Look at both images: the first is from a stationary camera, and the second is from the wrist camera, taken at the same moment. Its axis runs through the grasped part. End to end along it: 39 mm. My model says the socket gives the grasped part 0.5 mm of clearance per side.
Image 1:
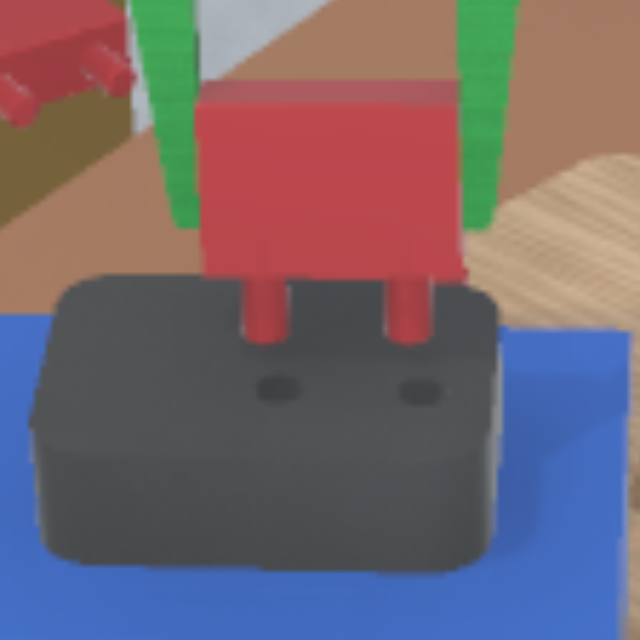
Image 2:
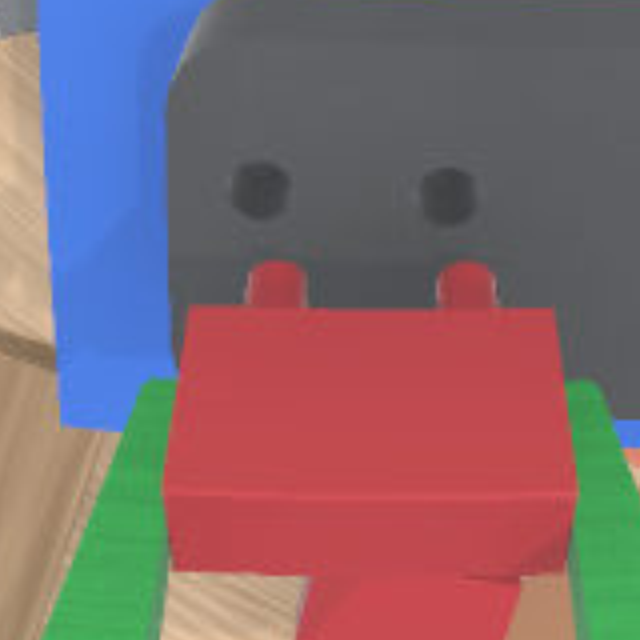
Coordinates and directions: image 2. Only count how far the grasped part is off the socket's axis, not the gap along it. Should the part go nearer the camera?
Yes
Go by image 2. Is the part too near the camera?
No
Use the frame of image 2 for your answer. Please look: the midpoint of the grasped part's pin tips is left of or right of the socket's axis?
Right
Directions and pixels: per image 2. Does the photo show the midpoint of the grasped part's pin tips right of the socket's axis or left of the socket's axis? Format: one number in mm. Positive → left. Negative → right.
-2.6
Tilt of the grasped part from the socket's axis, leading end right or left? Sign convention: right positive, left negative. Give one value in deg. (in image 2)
-1
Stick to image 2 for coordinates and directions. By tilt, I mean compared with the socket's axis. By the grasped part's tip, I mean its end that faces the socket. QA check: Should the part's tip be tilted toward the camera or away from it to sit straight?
The tip should be tilted 13° away from the camera.
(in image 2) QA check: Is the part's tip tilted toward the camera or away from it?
The tip is tilted 13° toward the camera.
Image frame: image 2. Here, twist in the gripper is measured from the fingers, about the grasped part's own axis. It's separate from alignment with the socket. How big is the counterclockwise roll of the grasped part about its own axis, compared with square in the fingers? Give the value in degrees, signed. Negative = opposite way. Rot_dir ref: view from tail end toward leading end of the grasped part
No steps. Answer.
0
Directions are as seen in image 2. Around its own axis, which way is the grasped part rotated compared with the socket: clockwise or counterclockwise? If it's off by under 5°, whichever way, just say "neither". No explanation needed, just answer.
neither
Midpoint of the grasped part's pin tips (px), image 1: (338, 338)
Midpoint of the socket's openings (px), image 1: (349, 390)
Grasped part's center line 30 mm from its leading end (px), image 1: (331, 151)
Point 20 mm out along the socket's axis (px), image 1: (345, 278)
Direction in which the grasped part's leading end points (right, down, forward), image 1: [-0.01, 0.89, 0.46]
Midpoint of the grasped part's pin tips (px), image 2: (371, 280)
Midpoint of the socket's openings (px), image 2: (353, 194)
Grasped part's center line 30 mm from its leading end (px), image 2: (370, 470)
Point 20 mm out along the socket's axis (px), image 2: (348, 278)
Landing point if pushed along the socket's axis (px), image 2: (372, 266)
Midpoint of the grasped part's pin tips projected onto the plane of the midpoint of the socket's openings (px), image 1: (338, 356)
